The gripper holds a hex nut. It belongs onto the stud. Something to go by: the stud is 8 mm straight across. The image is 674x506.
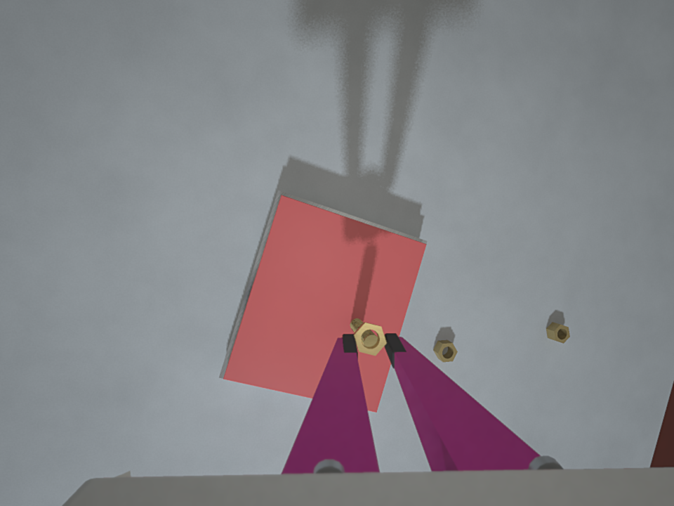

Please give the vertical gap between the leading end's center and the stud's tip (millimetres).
4 mm

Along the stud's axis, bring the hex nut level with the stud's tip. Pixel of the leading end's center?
(366, 335)

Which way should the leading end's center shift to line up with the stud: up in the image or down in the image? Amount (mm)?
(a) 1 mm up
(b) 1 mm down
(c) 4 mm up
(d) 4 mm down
d

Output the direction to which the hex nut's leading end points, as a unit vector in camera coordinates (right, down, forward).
[0.01, 0.19, 0.98]

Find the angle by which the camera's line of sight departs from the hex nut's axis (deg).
8 degrees

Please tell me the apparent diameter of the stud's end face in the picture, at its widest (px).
16 px

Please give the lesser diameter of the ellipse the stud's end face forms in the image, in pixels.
15 px

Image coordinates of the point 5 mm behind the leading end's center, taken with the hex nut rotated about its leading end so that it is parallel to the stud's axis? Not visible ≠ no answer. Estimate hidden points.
(371, 341)

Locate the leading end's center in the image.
(368, 337)

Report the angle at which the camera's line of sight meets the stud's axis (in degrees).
25 degrees

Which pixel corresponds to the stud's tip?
(371, 342)

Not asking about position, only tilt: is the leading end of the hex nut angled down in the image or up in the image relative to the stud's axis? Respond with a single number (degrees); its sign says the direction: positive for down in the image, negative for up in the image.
12

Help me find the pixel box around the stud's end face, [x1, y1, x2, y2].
[363, 334, 379, 350]

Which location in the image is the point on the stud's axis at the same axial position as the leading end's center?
(373, 345)

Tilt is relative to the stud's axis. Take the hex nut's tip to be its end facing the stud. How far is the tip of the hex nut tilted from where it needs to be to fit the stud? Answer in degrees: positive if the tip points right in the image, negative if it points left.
+10°

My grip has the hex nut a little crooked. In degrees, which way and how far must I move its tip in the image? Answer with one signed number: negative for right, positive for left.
10°
